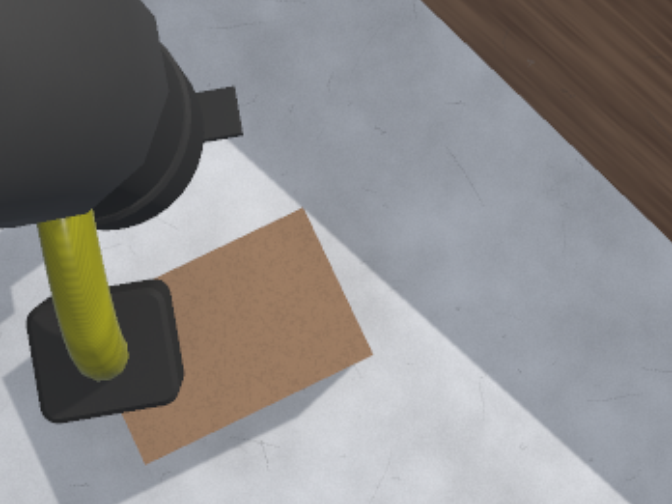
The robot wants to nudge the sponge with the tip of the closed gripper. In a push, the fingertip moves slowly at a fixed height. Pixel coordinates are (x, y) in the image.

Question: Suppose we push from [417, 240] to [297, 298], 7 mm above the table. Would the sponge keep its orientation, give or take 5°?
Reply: Yes.
